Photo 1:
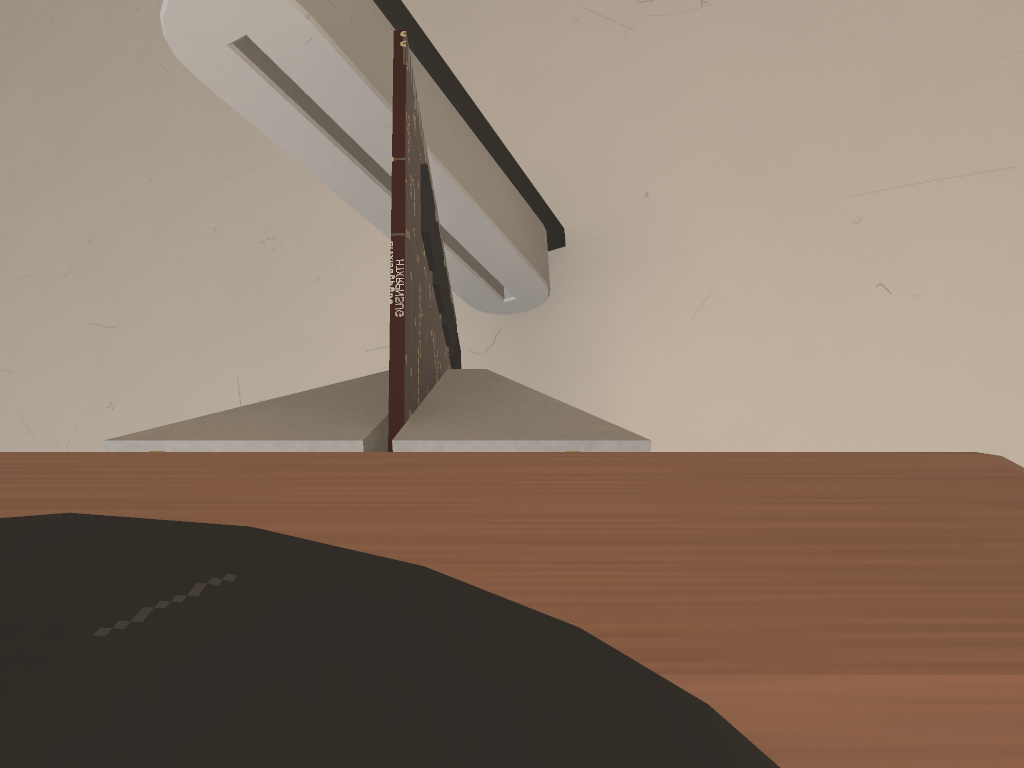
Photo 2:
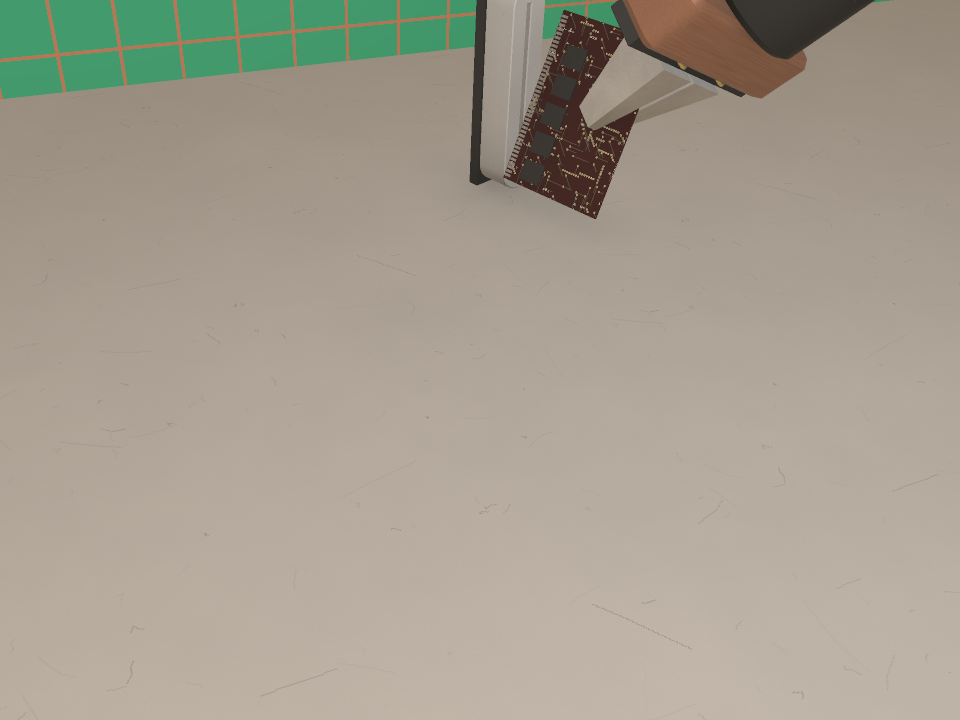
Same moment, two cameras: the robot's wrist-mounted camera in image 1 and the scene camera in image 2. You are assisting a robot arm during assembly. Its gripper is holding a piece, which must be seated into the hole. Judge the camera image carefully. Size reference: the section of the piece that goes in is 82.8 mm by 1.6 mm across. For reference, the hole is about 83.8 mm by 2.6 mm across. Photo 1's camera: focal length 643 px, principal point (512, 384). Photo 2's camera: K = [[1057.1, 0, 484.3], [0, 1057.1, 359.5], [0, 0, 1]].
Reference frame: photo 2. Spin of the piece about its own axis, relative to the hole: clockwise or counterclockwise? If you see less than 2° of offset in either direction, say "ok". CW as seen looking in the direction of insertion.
clockwise
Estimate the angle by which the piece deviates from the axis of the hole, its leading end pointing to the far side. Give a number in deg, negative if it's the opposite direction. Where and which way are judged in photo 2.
-1
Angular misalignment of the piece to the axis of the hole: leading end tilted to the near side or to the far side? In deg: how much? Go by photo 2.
1° to the near side
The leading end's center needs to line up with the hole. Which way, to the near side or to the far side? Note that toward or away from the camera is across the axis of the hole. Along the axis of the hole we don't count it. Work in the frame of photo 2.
near side
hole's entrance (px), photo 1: (413, 208)
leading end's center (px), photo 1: (435, 220)
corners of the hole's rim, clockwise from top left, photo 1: (238, 51), (252, 44), (512, 296), (502, 299)
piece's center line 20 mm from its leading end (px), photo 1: (436, 314)
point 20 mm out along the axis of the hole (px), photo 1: (411, 301)
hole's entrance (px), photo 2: (523, 92)
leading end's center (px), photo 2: (533, 95)
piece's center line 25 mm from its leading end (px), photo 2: (573, 111)
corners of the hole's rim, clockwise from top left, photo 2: (527, 6), (531, 5), (520, 170), (516, 171)
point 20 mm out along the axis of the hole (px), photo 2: (555, 104)
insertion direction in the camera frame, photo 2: [-0.72, -0.43, 0.55]
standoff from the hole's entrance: 2.9 mm
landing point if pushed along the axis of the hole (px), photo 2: (528, 93)
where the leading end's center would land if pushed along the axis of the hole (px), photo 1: (435, 207)
